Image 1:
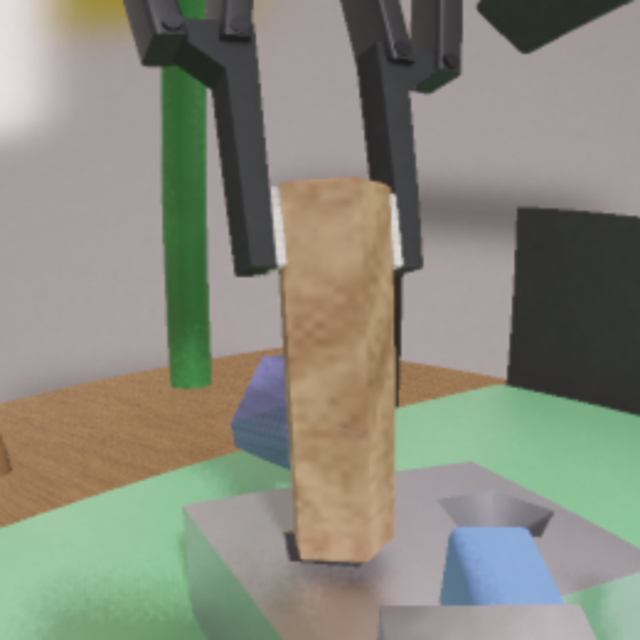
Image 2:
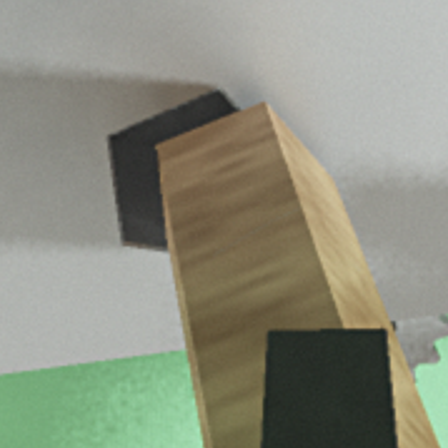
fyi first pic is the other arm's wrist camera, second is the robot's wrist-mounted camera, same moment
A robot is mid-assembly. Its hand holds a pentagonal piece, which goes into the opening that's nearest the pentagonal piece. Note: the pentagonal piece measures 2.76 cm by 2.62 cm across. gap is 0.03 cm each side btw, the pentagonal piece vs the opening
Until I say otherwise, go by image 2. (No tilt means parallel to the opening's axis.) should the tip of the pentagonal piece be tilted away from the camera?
yes
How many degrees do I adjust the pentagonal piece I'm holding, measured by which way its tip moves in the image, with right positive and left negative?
-2°
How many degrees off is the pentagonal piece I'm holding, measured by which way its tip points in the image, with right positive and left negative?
2°
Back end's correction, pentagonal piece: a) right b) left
a
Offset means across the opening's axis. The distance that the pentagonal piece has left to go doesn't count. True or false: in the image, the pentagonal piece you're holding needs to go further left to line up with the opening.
True
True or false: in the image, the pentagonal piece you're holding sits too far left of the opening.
False
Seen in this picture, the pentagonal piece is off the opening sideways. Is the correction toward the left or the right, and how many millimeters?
Toward the left, 6.0 mm
